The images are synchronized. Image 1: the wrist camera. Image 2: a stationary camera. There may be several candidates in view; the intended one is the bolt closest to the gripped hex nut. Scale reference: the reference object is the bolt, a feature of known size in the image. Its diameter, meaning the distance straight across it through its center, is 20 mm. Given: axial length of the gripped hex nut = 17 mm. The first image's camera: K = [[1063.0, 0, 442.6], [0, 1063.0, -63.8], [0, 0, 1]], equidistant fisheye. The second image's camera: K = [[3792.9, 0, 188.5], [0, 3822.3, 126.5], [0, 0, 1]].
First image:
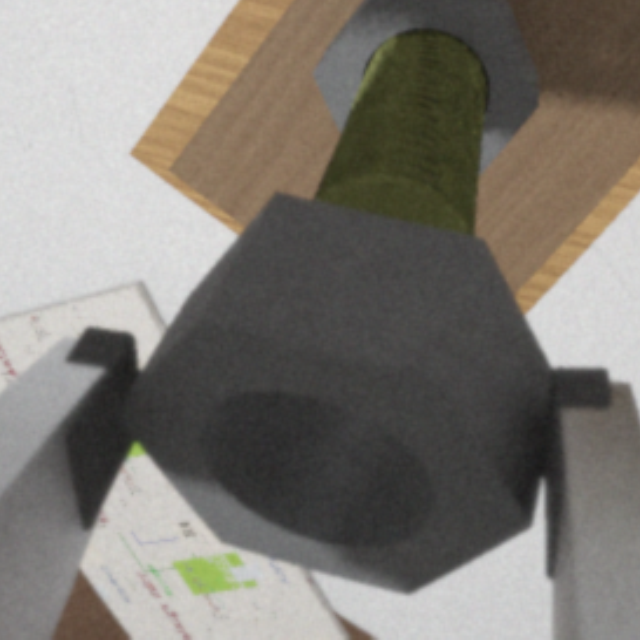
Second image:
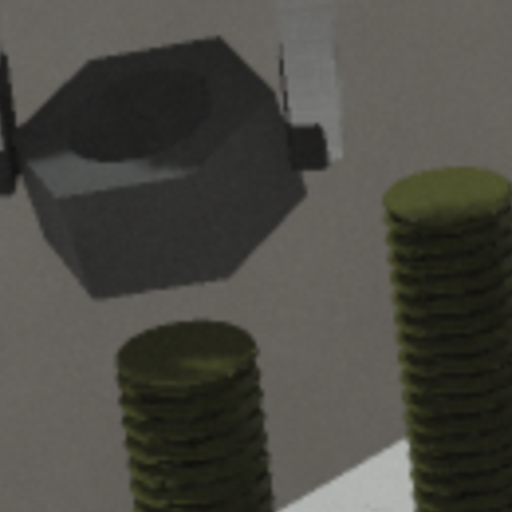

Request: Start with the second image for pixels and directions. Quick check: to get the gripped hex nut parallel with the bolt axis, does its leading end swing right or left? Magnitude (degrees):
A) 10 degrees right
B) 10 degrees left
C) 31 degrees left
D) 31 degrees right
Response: B
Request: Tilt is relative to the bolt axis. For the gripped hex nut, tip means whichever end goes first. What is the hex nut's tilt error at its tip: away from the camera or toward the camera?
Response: The tip is off by 12° away from the camera.
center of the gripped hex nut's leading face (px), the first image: [370, 340]
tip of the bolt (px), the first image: [384, 256]
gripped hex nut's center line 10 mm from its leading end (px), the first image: [338, 416]
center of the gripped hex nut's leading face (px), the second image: [175, 218]
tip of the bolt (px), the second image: [185, 347]
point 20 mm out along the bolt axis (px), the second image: [168, 210]
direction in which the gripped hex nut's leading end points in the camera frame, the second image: [0.28, 0.81, 0.52]
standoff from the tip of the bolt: 18.5 mm
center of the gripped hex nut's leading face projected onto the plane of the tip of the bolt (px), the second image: [191, 345]
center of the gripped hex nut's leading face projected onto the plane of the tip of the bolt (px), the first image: [391, 251]
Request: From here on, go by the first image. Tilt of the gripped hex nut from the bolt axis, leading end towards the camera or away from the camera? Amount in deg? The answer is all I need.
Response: 14 degrees towards
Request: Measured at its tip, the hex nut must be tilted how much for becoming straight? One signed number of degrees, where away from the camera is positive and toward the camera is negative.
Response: +14°
